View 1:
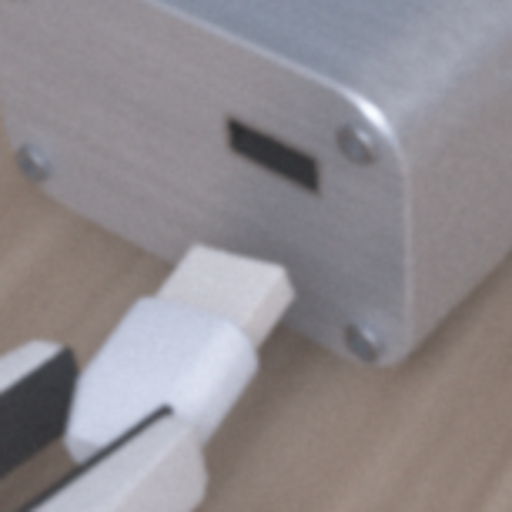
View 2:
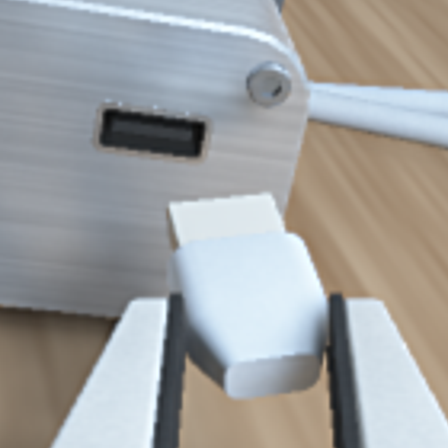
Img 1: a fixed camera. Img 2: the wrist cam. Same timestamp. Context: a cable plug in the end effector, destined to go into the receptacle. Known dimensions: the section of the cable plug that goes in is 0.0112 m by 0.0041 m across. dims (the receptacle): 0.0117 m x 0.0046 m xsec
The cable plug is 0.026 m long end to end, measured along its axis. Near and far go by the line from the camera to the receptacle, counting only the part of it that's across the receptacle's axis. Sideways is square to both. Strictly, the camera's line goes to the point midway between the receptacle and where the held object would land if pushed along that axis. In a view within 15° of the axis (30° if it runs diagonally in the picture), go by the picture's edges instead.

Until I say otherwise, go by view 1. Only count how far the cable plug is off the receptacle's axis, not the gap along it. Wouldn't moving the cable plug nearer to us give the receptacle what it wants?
No

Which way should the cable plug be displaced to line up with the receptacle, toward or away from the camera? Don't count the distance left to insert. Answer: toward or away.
away

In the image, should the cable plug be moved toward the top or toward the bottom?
Top

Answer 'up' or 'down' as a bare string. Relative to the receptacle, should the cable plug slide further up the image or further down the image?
up

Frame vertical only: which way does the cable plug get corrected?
Toward the top

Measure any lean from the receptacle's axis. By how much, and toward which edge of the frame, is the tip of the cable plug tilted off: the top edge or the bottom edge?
10° toward the top edge

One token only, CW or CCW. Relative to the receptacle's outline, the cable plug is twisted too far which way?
CCW
